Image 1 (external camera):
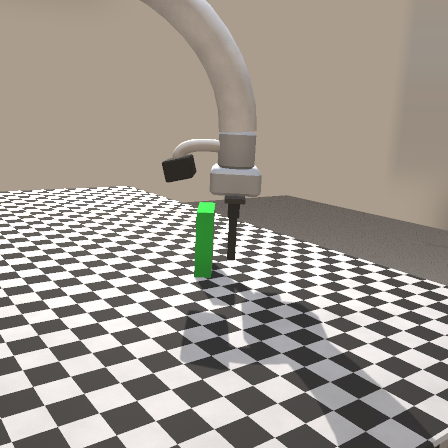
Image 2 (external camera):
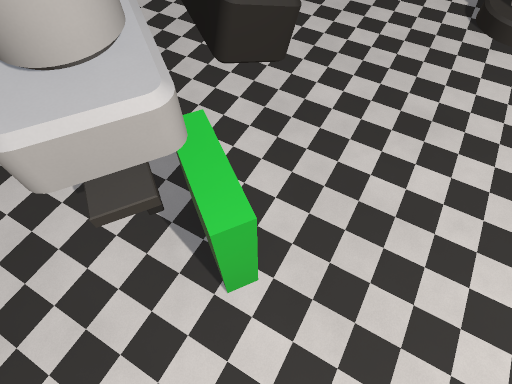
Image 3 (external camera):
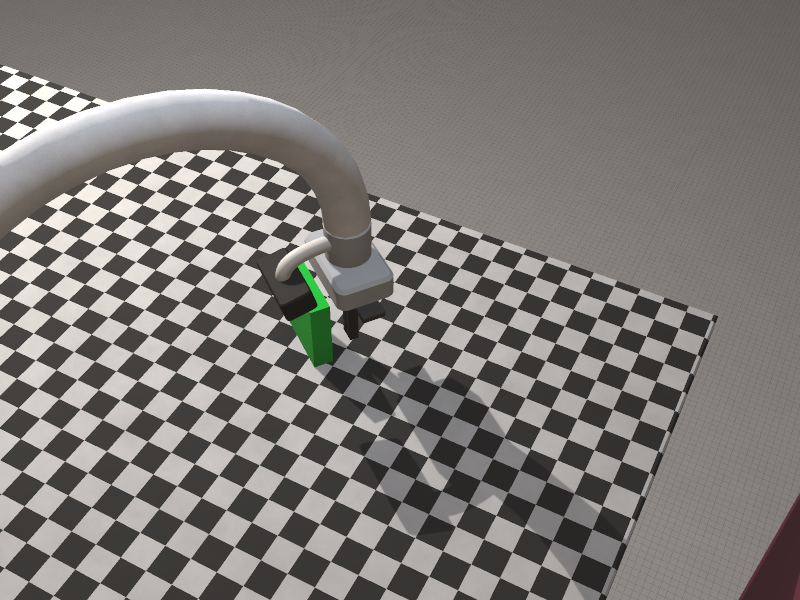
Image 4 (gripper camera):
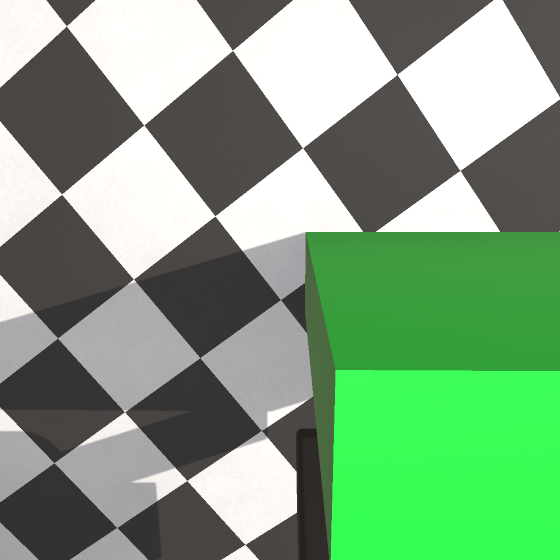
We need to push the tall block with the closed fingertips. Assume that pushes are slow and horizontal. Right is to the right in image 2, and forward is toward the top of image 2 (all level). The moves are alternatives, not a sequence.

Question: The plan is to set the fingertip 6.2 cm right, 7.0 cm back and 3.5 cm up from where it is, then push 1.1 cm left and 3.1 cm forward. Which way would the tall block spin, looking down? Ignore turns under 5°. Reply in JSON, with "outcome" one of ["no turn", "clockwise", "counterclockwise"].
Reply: {"outcome": "no turn"}

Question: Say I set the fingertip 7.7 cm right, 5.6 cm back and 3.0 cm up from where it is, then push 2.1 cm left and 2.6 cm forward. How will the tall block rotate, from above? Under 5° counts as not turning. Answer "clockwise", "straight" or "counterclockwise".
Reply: straight

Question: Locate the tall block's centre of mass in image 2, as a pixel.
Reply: (216, 207)

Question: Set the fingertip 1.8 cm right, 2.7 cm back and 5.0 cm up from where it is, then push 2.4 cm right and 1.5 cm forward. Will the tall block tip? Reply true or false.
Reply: true

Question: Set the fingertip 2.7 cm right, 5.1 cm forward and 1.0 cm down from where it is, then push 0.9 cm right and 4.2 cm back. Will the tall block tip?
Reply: No
